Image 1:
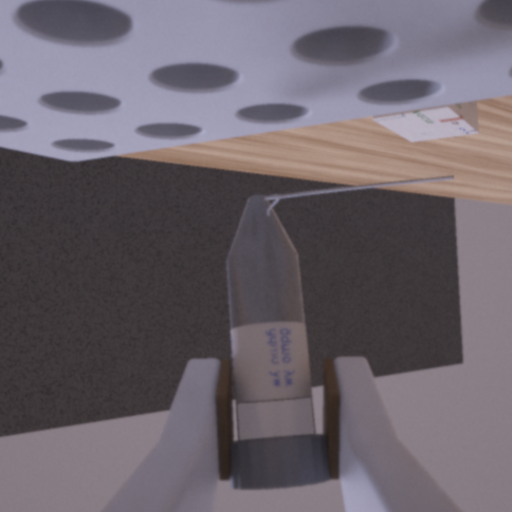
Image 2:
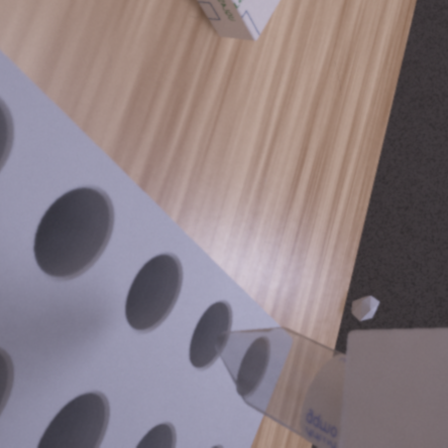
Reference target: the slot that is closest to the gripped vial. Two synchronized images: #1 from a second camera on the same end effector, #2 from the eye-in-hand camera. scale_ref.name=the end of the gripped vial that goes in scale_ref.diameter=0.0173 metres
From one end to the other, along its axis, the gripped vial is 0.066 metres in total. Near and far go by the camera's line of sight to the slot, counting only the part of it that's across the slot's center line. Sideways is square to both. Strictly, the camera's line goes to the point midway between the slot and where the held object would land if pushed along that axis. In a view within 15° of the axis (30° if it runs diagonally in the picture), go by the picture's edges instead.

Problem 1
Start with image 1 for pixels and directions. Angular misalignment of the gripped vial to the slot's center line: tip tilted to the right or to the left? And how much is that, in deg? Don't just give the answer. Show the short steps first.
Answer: Tip at (257, 197)
50 mm back along its center line: (274, 407)
If it were straight, that would be at (260, 404)
The difference has a component of 14.3 px to the right
At about 4.32 px/mm, that's 14.3 / 4.32 = 3.3 mm
Its rear end leans asin(3.3 / 50) = 4° that way, so its tip points to the left
Final answer: left, 4°

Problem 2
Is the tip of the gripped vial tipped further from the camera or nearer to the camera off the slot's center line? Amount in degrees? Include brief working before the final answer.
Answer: If it were straight, the gripped vial would be seen about 82° from end-on
It's seen about 71° from end-on
Its rear end leans 82 - 71 = 11° nearer to the camera, so its tip points further from the camera
Final answer: further, 11°

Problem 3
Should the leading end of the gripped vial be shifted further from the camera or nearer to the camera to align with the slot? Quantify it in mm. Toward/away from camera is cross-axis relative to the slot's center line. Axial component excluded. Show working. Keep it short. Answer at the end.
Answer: Image 1: tip at (257, 197), slot at (273, 114)
Image 2: tip at (222, 341), slot at (155, 292)
Let g be the gap along the axis, d the offset away from image 1's camera, and s the offset to the right in image 1
s ≈ -4.4 mm
In image 1 it looks 20.5 mm out along the axis: 0.96 g + 0.26 d = 20.5
In image 2 it looks 5.8 mm across the axis (down is positive): -0.76 d - 0.65 s = 5.8
Solving: g = 22.4 mm, d = -3.9 mm
Final answer: further, 3.9 mm

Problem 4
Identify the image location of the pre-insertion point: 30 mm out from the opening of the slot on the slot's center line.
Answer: (275, 229)

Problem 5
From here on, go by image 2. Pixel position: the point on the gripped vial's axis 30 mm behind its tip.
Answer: (320, 392)

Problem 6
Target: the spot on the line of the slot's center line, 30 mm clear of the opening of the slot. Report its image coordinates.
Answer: (257, 323)

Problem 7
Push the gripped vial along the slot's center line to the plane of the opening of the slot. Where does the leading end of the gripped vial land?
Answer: (147, 316)

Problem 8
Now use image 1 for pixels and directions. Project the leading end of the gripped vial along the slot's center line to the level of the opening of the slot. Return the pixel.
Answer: (256, 110)
